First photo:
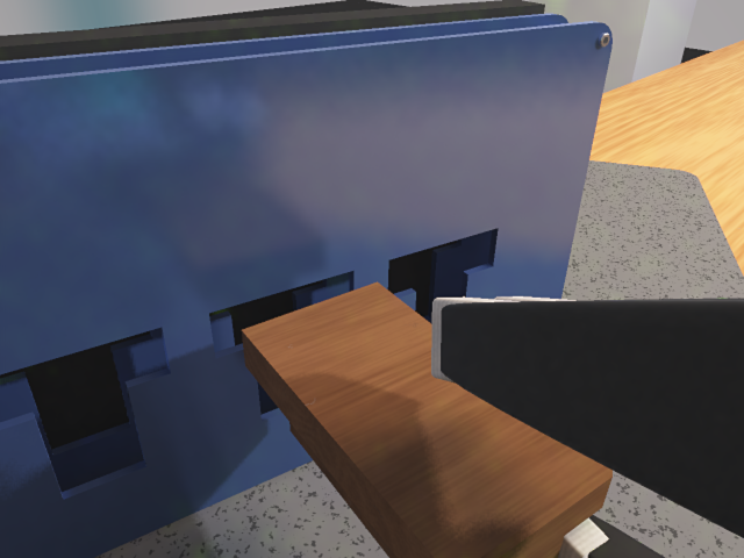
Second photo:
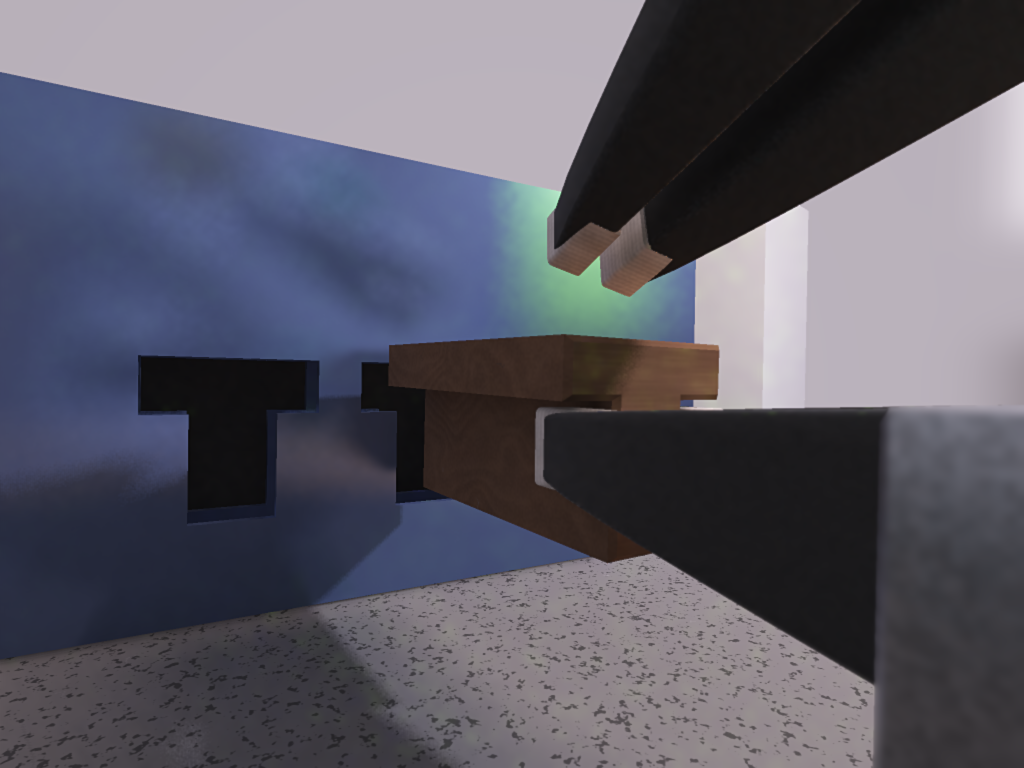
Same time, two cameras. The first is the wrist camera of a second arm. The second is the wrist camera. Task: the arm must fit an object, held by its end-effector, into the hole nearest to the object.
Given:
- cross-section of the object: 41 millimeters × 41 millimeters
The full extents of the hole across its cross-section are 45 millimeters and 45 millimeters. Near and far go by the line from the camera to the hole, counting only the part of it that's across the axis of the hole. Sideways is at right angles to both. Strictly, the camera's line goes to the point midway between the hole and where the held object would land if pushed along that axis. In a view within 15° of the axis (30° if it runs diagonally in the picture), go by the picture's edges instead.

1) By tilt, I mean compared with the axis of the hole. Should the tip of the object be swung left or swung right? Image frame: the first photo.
It should be swung right.
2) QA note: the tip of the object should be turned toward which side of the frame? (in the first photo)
Right
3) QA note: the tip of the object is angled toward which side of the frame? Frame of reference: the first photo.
Left
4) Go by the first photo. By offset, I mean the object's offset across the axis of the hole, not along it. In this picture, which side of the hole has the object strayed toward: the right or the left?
It has strayed toward the right.
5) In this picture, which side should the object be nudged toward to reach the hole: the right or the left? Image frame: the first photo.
It should be nudged toward the left.
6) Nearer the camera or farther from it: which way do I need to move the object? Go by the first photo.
Farther from it.
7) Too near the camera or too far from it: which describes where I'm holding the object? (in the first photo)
Too near the camera.
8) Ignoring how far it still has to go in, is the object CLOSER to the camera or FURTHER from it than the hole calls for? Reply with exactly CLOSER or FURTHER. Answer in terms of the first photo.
CLOSER
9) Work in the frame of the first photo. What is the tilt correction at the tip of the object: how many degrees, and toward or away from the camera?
2° away from the camera
